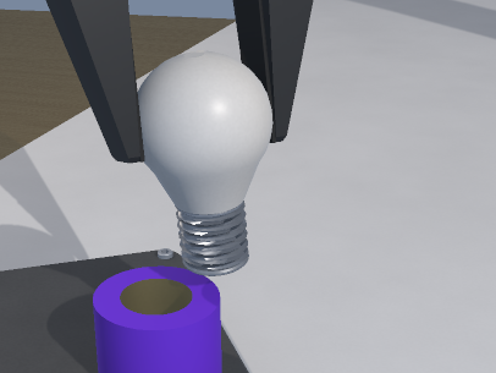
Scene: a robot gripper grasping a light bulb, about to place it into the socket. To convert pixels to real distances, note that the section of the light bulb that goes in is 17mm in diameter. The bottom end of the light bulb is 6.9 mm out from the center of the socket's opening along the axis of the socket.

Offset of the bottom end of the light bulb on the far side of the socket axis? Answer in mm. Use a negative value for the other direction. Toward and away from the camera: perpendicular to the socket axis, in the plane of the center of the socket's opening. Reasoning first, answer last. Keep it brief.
Lower end at [215, 260], socket at [156, 296]
Gap along the axis ≈ 6.9 mm
Pushed straight in, it lands at [216, 284]
Its miss has a component of 10.4 px away from the camera
Scale that way ≈ 1.99 px/mm
Offset = 10.4 / 1.99 = 5.2 mm
Answer: 5.2

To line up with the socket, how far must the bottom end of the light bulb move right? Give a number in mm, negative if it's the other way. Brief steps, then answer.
Lower end at [215, 260], socket at [156, 296]
Gap along the axis ≈ 6.9 mm
Pushed straight in, it lands at [216, 284]
Its miss has a component of 60.5 px right
Scale that way ≈ 4.04 px/mm
Offset = 60.5 / 4.04 = 15.0 mm
Answer: -15.0

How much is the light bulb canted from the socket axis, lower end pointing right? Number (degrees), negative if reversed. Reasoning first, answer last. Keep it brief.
Lower end at [215, 260]
50 mm back along its center line: [195, 67]
If it were straight, that would be at [211, 64]
The difference has a component of 16.0 px left
At about 4.41 px/mm, that's 16.0 / 4.41 = 3.6 mm
Its top leans asin(3.6 / 50) = 4° that way, so its lower end points right
Answer: 4

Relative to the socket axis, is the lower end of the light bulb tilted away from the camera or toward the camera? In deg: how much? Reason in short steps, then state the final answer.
If it were straight, the light bulb would be seen about 63° from end-on
It's seen about 61° from end-on
Its top leans 63 - 61 = 2° toward the camera, so its lower end points away from the camera
Answer: away, 2 deg

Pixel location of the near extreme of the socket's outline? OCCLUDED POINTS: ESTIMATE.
[155, 315]

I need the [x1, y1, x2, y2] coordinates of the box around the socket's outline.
[119, 278, 192, 315]

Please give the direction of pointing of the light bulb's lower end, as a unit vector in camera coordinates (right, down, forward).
[0.14, 0.92, 0.36]

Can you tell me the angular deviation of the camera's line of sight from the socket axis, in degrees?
60 deg

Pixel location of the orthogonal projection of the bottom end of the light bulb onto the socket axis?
[154, 271]

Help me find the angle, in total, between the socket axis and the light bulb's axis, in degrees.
5 deg
